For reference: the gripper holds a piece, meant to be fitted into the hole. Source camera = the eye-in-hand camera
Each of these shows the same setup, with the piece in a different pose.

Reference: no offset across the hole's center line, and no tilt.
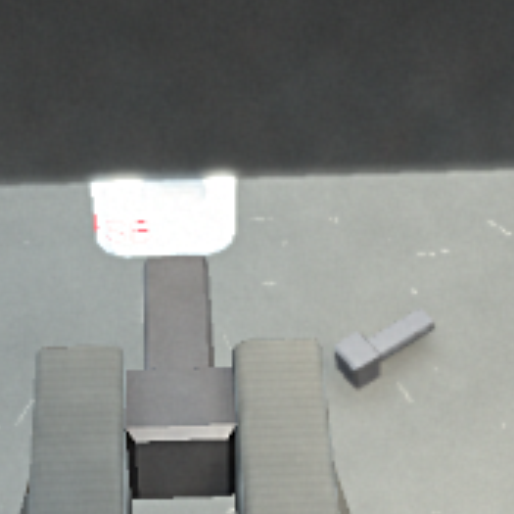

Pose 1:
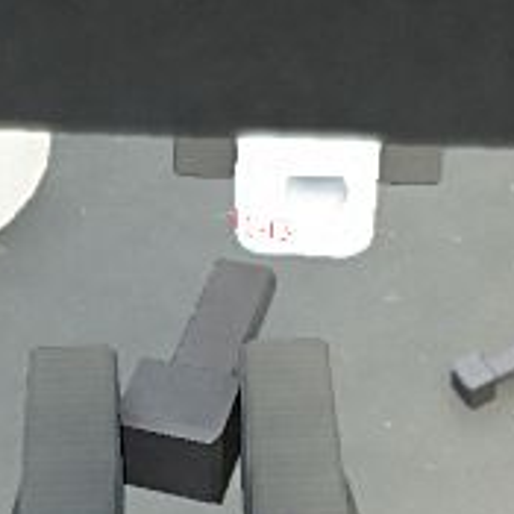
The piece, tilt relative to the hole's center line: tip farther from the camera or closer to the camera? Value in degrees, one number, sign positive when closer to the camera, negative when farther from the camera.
-1
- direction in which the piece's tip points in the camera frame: [0.28, -0.61, 0.74]

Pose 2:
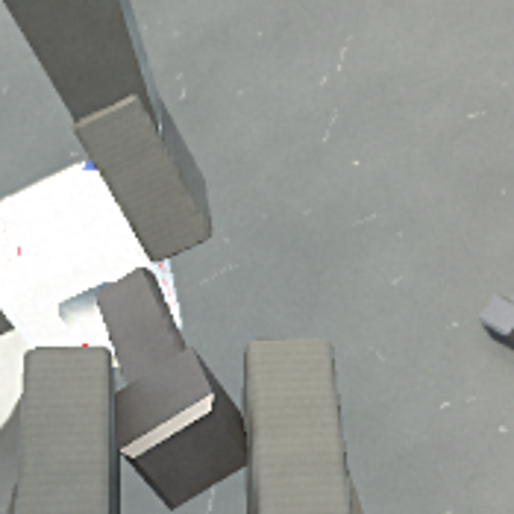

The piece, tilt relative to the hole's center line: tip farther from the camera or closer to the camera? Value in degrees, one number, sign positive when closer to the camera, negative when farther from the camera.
-3
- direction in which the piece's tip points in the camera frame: [-0.27, -0.54, 0.80]

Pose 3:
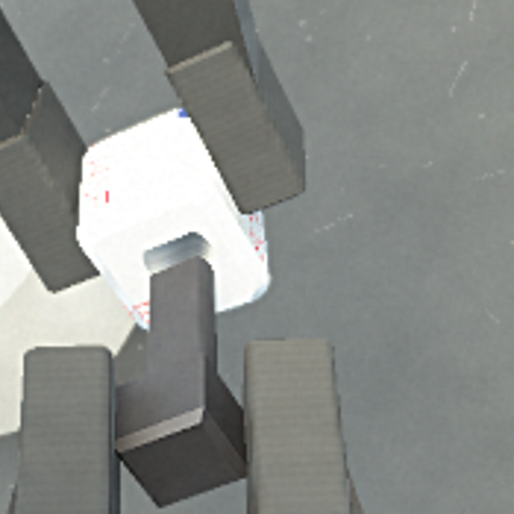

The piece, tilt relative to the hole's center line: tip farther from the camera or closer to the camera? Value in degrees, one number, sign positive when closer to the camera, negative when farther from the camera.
-3
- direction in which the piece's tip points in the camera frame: [-0.01, -0.61, 0.79]
